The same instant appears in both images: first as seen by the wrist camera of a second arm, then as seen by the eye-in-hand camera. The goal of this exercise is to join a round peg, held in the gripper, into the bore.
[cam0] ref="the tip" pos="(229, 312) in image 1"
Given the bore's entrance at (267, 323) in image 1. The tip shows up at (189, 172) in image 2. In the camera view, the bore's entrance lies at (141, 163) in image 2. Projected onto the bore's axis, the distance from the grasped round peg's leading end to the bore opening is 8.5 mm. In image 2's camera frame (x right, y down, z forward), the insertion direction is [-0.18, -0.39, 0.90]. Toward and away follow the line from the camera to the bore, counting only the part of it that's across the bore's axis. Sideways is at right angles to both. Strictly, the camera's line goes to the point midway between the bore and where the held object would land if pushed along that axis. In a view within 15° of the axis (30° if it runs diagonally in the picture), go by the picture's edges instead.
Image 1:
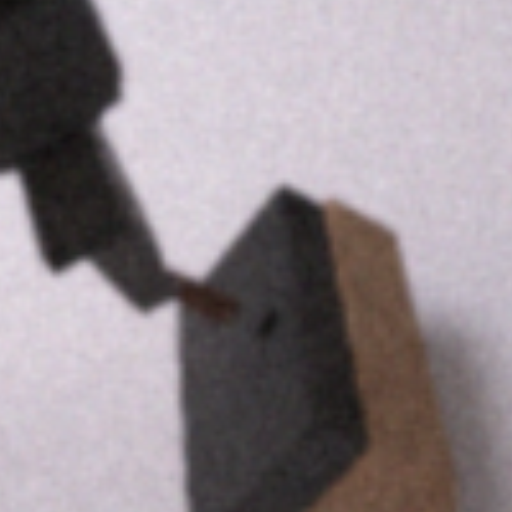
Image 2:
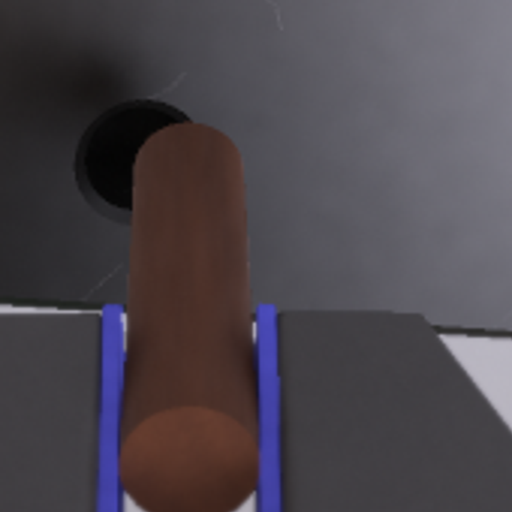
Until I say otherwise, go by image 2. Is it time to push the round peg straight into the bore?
Not yet. Tilt the round peg's back end 10° right, pivoting on its tip. Shift the round peg 3 mm left and 2 mm away from the camera. Then slide it straight in.
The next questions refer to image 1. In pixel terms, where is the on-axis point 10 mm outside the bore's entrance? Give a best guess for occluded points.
(230, 306)
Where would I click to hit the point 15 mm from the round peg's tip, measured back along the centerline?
(179, 288)
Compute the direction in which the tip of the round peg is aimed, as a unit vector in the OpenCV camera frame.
[0.66, 0.33, 0.68]
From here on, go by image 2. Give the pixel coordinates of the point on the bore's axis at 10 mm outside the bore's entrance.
(163, 218)
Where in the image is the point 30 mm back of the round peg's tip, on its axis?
(189, 435)
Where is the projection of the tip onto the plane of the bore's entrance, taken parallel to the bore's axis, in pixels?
(168, 128)
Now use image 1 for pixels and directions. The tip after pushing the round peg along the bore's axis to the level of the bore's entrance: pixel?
(260, 326)
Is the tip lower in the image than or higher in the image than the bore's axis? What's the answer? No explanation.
lower
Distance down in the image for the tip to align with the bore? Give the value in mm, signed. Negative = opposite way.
-1
